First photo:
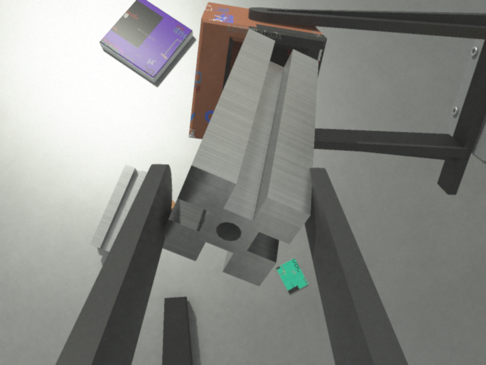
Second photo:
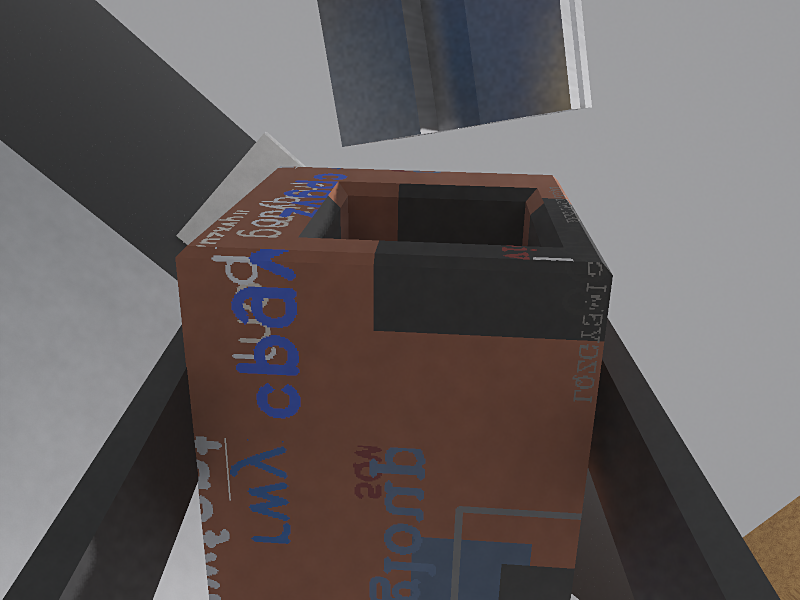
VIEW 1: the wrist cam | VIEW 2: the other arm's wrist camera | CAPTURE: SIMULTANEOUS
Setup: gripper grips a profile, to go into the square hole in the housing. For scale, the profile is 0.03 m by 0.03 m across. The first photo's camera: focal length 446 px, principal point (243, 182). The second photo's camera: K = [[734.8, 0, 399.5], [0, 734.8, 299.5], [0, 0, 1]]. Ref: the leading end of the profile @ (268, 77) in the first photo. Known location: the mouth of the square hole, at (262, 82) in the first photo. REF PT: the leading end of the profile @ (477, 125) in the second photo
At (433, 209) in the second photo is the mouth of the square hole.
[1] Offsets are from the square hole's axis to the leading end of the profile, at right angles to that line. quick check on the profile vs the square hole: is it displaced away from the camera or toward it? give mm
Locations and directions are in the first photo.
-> toward the camera, 5.1 mm
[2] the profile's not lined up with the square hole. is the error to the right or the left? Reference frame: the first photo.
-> to the right
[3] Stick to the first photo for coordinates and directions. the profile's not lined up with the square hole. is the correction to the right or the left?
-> to the left
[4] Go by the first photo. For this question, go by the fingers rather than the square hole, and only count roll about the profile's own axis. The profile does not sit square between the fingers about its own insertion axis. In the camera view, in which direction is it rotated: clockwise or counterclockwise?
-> Clockwise
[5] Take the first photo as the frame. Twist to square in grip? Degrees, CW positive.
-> -20.8°
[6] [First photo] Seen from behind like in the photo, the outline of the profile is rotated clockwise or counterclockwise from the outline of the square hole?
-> clockwise
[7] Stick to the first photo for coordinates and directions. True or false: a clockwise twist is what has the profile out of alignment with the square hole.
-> True
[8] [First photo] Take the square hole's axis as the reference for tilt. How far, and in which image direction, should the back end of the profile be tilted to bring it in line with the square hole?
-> 12.1° to the right
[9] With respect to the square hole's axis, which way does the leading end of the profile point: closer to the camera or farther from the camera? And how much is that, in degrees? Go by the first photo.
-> closer, 6.5°
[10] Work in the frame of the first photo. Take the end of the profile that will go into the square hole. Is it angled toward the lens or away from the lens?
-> Toward the lens
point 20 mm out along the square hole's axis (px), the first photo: (265, 96)
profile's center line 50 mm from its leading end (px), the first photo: (251, 142)
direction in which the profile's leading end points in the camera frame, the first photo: [0.15, -0.60, 0.78]
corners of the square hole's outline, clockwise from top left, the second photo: (348, 184), (526, 190), (546, 242), (315, 233)
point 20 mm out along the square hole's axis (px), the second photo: (438, 71)
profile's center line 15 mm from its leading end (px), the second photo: (462, 17)
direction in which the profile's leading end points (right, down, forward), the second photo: [0.16, 0.97, 0.21]
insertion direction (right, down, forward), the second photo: [-0.02, 0.93, 0.37]
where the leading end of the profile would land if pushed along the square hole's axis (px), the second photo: (472, 211)
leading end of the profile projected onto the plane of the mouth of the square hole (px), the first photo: (266, 69)
